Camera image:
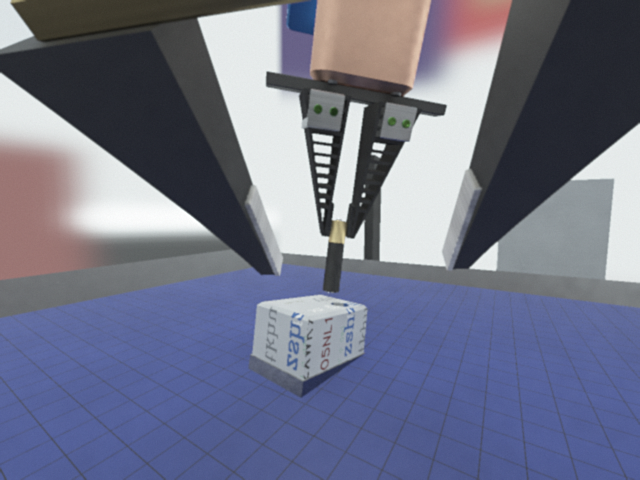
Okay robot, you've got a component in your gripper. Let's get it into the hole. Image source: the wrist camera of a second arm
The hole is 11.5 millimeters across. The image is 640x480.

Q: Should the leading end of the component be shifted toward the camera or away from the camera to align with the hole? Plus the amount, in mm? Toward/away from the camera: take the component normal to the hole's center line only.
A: Unclear from this view: somewhere between 1 mm toward and 12 mm away. A closer look or another angle would help.

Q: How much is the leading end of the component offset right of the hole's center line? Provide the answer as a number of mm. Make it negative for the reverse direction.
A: -6

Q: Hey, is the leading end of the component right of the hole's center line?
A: no

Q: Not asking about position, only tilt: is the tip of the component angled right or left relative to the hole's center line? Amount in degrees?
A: left, 1°
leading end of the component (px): [330, 291]
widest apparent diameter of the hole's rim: 18 px
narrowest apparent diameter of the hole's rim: 4 px
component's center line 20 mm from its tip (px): [334, 259]
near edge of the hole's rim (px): [339, 306]
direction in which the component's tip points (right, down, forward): [-0.12, 0.99, 0.00]
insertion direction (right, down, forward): [-0.09, 1.00, -0.02]
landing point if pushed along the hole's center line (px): [329, 303]
